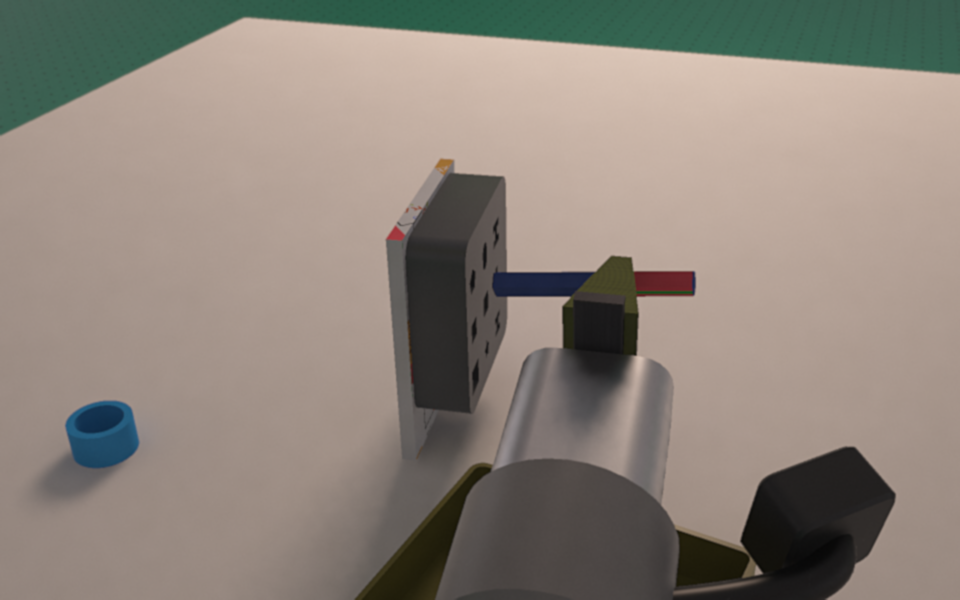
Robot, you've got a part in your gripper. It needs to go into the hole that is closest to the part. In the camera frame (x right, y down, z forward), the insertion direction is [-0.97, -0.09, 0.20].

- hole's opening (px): (472,281)
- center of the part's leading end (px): (494,283)
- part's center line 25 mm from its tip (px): (549,283)
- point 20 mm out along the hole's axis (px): (516,285)
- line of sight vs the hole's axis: 78°
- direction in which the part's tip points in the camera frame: [-0.96, 0.00, 0.28]
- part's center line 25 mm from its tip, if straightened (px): (550,288)
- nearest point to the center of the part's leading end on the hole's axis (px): (494,283)
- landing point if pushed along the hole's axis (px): (473,281)
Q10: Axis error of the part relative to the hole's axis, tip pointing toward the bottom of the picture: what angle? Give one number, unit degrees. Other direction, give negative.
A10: 5
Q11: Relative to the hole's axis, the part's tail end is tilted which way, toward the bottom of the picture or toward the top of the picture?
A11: up
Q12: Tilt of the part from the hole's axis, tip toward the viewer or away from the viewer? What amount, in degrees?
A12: 5° away
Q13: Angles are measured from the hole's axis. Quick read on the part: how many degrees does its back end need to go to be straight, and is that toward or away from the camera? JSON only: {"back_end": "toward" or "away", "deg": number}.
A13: {"back_end": "away", "deg": 5}
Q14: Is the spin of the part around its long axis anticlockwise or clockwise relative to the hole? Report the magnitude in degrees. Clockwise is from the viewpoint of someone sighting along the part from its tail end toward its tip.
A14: 9° anticlockwise
